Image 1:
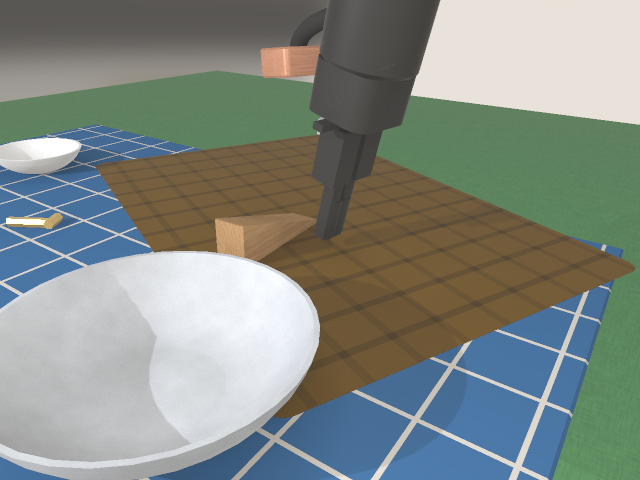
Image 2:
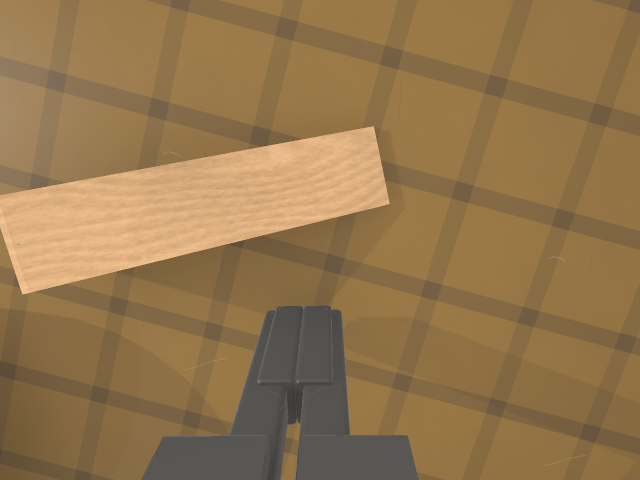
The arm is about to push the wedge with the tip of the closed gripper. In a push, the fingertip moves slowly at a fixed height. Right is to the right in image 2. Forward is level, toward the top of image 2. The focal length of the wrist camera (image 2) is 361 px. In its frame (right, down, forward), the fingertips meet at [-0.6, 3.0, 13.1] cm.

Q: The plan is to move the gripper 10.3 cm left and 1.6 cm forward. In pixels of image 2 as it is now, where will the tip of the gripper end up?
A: [22, 279]

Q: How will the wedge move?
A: It slides along with almost no turn.
